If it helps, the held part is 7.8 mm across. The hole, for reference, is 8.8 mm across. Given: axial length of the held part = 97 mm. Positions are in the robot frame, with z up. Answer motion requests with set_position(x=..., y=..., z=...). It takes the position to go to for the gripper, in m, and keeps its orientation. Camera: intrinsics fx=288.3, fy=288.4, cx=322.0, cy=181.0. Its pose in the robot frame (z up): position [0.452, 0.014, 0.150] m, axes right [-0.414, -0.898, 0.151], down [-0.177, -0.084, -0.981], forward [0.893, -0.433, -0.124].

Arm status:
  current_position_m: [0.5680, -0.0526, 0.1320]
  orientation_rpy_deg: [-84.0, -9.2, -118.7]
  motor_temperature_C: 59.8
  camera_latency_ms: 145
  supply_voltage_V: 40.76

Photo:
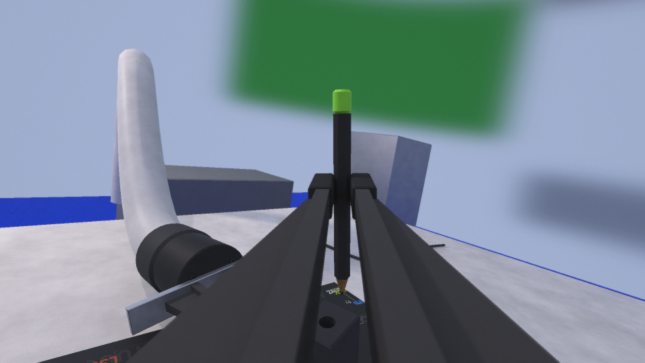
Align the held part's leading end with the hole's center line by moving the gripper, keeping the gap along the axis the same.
set_position(x=0.5722, y=-0.0468, z=0.1312)

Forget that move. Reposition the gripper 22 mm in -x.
set_position(x=0.5460, y=-0.0526, z=0.1320)

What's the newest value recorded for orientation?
[-84.0, -9.2, -118.7]
